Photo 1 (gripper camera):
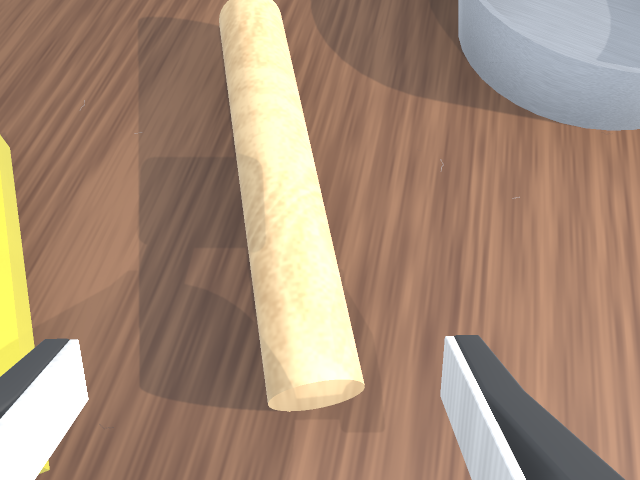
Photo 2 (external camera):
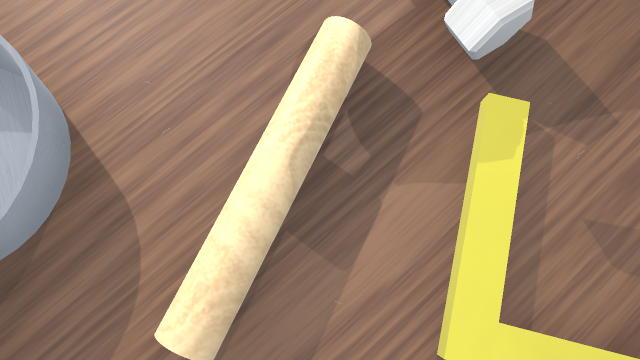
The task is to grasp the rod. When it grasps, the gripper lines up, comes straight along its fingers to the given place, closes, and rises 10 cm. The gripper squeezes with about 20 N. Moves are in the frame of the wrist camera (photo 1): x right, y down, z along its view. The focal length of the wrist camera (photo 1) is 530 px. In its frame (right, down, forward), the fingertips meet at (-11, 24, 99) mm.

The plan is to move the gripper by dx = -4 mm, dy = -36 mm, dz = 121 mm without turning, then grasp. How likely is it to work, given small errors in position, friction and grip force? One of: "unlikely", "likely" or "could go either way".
likely

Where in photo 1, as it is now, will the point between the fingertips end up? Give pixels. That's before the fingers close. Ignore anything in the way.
(285, 210)

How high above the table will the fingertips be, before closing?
22 mm

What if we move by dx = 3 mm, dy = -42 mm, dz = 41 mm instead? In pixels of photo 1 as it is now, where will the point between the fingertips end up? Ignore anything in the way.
(292, 172)

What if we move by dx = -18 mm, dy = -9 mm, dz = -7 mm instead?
(157, 326)

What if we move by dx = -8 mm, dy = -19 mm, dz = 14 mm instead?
(235, 262)

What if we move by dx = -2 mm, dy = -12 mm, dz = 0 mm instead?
(255, 304)

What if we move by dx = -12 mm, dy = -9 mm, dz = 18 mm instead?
(216, 307)

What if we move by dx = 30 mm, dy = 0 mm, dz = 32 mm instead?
(399, 336)

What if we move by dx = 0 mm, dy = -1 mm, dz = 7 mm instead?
(267, 354)

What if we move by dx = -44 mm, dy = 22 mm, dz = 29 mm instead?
(94, 429)
